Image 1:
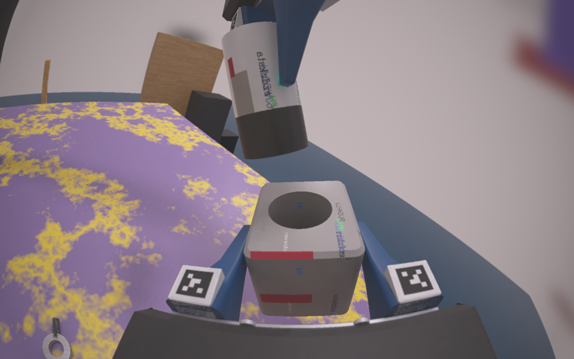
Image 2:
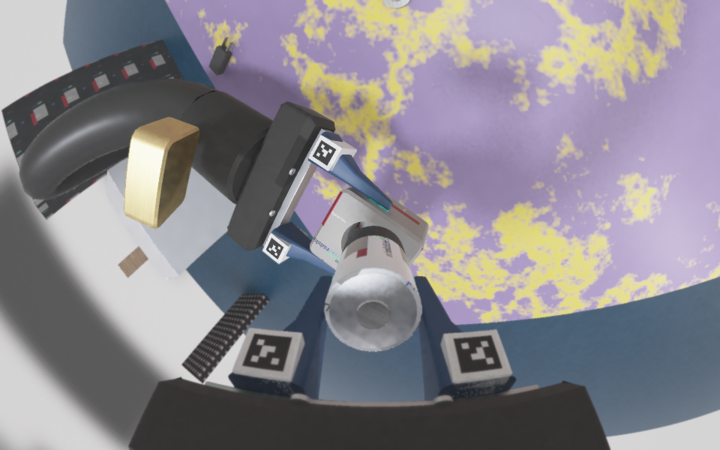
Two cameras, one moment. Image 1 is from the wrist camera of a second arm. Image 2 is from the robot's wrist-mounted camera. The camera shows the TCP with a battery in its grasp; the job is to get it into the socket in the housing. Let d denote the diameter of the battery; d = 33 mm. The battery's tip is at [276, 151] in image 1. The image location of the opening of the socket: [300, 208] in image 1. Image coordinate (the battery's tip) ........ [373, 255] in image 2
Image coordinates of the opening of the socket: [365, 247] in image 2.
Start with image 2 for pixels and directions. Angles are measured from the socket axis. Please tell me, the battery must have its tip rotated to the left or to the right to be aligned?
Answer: To the right.
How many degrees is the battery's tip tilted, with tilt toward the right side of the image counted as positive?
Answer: -14°
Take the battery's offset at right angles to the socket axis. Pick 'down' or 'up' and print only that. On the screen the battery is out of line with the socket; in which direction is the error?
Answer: up
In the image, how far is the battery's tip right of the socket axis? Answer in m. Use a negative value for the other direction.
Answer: 0.0126
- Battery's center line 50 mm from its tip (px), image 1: [257, 54]
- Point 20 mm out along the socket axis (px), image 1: [298, 174]
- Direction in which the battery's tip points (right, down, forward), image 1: [0.18, 0.95, 0.27]
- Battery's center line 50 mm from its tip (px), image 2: [373, 298]
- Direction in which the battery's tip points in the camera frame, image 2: [0.05, -0.22, 0.97]
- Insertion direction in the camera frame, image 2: [0.29, -0.22, 0.93]
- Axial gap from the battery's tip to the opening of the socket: 0.0291 m
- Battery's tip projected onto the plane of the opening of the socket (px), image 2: [384, 241]
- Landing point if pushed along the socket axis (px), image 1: [280, 200]
